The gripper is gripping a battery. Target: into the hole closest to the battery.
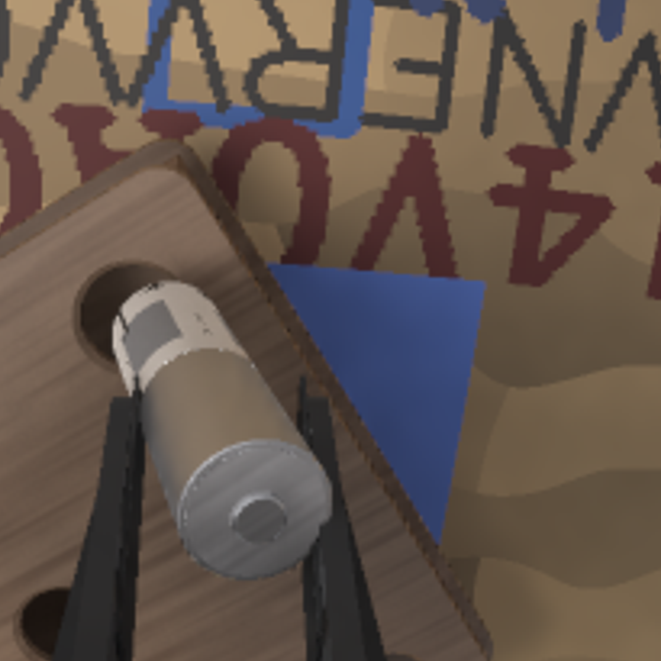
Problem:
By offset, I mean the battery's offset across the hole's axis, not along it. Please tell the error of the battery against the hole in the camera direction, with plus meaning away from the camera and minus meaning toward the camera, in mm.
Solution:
-1.1 mm

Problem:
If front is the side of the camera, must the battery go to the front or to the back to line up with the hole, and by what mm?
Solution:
To the back, 1.1 mm.

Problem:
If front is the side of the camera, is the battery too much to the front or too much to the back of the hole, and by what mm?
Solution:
Too much to the front, 1.1 mm.

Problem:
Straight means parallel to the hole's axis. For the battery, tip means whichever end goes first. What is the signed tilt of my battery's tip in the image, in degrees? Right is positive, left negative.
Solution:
-11°

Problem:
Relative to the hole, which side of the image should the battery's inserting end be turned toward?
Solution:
Right

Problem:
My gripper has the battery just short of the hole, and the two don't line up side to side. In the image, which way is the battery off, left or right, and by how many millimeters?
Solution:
Right, 4.7 mm

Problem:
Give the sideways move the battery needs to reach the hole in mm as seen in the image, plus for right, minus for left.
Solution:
-4.7 mm

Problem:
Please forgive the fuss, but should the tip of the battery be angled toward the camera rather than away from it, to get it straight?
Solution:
Yes

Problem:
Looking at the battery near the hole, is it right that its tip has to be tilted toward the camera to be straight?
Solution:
Yes

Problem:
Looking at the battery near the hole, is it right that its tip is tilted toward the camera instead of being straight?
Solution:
No
